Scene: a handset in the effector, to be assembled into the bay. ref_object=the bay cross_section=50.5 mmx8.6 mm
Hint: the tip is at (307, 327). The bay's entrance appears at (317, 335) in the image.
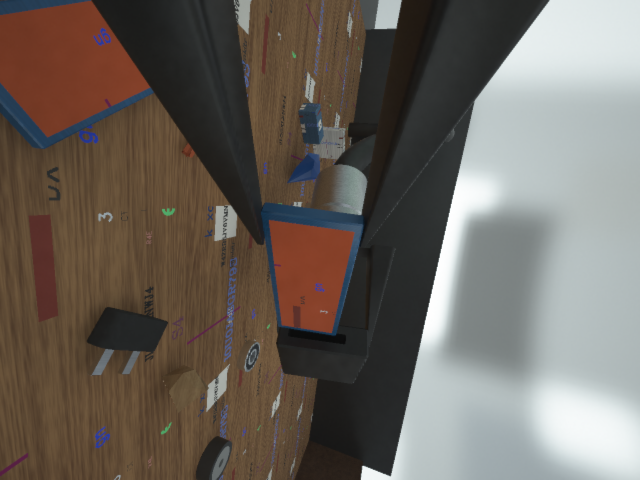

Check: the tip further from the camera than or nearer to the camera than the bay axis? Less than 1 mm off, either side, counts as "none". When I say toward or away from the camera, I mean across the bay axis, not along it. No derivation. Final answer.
further

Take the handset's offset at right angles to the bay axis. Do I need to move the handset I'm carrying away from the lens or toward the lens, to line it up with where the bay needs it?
I need to move it toward the lens.

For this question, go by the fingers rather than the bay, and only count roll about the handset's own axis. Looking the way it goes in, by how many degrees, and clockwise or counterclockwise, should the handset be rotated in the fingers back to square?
It should be rotated 8° counterclockwise back to square.

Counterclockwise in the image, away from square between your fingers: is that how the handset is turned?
No

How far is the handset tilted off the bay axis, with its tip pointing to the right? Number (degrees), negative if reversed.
-1

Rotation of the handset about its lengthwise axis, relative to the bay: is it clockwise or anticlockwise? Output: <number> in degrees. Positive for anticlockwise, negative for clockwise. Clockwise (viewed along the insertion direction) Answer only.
-1

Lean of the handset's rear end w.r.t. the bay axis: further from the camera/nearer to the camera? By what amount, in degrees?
further, 1 degree

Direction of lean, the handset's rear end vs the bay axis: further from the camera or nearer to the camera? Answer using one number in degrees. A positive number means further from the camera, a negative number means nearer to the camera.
1
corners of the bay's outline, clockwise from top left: (289, 326), (346, 334), (345, 344), (287, 336)
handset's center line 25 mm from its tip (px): (307, 313)
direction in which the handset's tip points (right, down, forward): [-0.06, 0.66, 0.75]
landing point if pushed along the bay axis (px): (307, 331)
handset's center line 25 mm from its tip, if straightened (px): (307, 314)
